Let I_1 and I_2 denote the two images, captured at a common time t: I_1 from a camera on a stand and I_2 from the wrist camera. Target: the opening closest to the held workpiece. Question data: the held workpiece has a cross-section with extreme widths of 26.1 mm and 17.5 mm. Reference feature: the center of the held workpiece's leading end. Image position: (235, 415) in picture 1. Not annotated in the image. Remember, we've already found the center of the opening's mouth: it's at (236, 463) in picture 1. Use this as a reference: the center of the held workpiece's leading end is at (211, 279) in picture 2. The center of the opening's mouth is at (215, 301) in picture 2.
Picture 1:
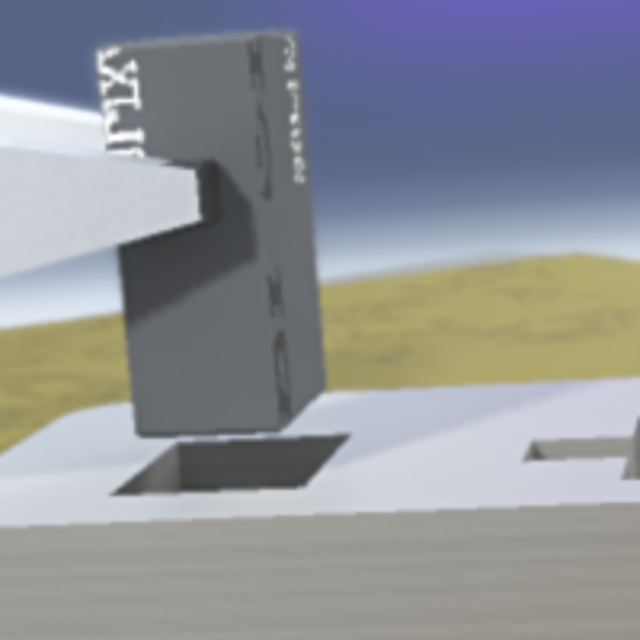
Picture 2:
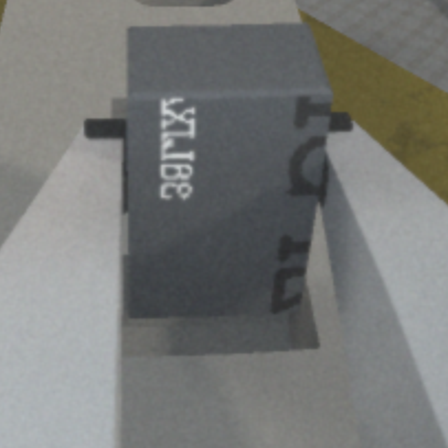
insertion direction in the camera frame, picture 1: [0.08, 0.97, 0.23]
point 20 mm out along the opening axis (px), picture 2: (221, 218)
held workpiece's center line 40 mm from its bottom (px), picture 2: (223, 83)
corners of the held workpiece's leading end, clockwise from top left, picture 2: (134, 246), (280, 241), (293, 311), (134, 317)
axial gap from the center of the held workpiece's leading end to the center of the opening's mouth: 5.6 mm
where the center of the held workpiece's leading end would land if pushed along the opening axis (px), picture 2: (209, 300)
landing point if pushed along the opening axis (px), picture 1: (239, 461)
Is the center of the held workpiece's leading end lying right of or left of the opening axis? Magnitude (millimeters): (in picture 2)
left, 1.0 mm
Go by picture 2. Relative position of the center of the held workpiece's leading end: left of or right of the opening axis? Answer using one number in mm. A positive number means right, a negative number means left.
-1.0
